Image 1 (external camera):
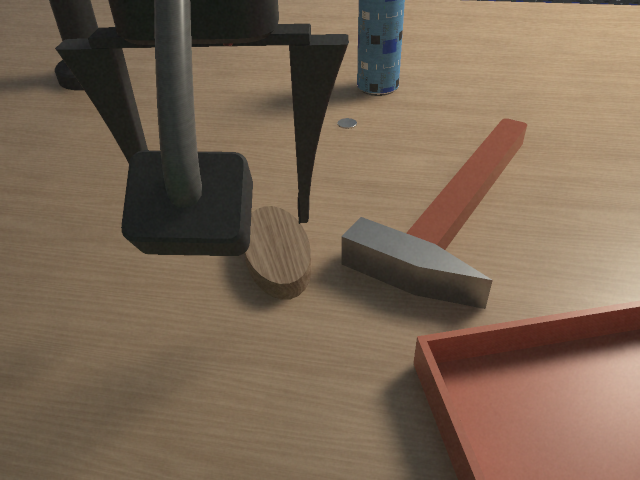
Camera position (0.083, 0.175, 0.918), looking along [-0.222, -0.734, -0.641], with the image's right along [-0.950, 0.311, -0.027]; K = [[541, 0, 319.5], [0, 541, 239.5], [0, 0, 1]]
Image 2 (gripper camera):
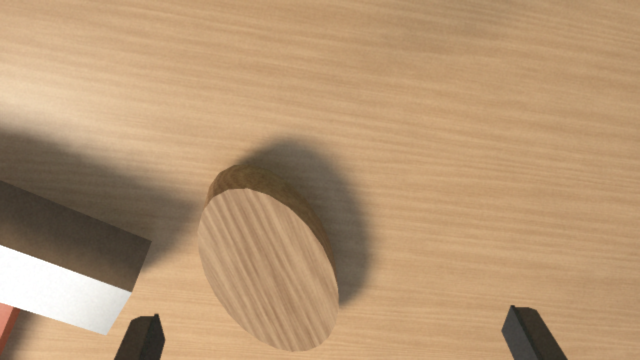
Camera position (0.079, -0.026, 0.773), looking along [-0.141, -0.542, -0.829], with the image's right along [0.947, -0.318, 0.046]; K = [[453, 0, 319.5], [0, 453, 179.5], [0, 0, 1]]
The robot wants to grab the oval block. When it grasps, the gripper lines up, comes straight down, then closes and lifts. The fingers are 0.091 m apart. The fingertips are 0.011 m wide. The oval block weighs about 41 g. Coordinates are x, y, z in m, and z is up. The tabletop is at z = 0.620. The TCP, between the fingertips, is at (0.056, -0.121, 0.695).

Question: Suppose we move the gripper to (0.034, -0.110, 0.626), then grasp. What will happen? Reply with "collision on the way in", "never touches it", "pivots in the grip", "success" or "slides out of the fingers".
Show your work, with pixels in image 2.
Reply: Open fingertips: (140, 172) and (379, 170)
Their height above the table: 0.006 m
Way in: clear.
The fingers overlap it by 0.010 m from their tips.
They meet a corner or a slope.
That's too steep for friction to hold.
Answer: slides out of the fingers

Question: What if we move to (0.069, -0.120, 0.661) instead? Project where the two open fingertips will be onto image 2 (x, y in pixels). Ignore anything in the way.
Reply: (223, 223) and (504, 219)

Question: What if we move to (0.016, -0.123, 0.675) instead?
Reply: (66, 308) and (358, 301)

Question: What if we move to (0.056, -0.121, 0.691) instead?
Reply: (165, 315) and (500, 307)

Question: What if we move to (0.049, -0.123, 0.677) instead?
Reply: (160, 284) and (462, 278)

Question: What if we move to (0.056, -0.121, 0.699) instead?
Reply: (158, 339) and (511, 329)

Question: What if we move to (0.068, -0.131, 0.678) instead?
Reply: (231, 287) and (529, 281)
